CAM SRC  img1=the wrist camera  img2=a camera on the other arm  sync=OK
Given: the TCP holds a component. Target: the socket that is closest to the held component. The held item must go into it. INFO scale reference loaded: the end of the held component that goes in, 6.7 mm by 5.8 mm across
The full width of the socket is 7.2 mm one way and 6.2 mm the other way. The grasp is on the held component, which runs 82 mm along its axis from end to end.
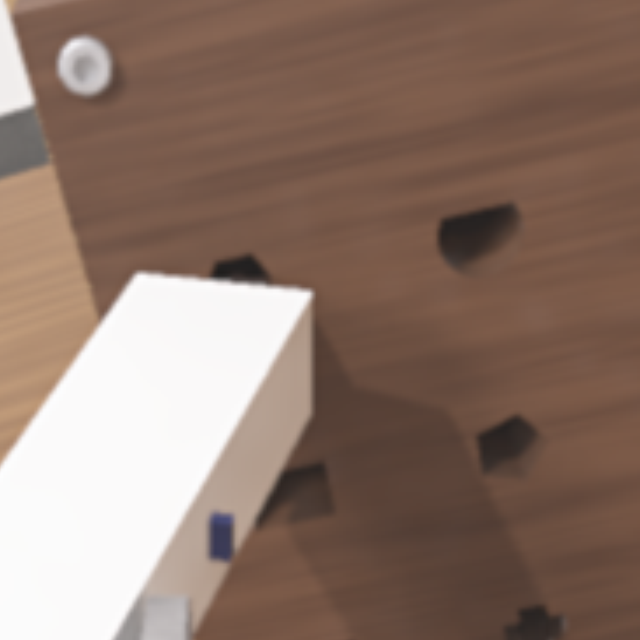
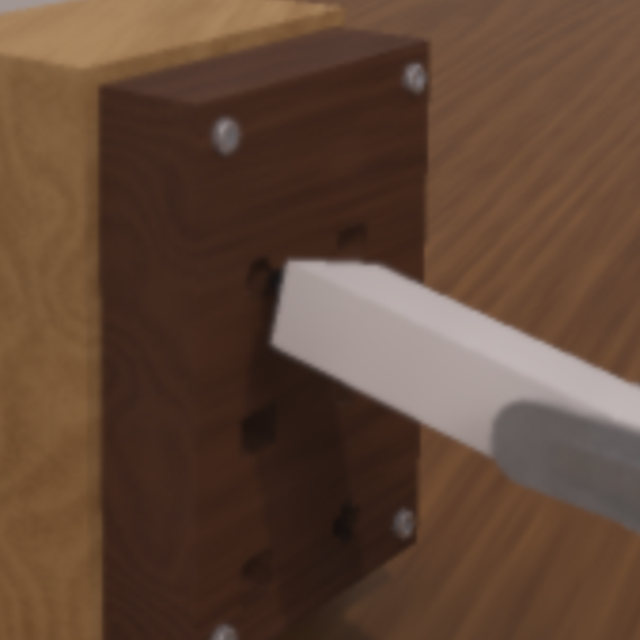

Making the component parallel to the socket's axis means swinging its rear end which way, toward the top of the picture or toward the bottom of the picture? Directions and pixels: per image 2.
up
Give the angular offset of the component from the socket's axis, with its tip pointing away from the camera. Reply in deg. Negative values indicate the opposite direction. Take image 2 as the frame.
16
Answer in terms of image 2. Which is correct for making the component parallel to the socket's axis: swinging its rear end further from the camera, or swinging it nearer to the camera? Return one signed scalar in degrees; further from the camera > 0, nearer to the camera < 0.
16
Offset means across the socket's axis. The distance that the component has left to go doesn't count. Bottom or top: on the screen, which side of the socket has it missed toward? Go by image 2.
top
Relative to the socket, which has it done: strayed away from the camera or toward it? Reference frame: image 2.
away
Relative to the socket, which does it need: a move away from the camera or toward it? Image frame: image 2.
toward
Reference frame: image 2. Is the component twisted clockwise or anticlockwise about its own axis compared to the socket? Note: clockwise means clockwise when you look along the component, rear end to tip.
clockwise
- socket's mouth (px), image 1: [240, 289]
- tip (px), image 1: [259, 289]
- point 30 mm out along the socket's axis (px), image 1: [251, 420]
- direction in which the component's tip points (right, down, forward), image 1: [0.25, -0.61, 0.75]
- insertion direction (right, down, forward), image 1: [-0.05, -0.57, 0.82]
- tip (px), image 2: [273, 278]
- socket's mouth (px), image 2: [259, 280]
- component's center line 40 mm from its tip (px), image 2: [462, 371]
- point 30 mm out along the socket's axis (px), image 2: [440, 328]
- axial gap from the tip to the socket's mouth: 1.2 mm
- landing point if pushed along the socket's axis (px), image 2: [267, 277]
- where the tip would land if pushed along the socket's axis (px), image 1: [259, 285]
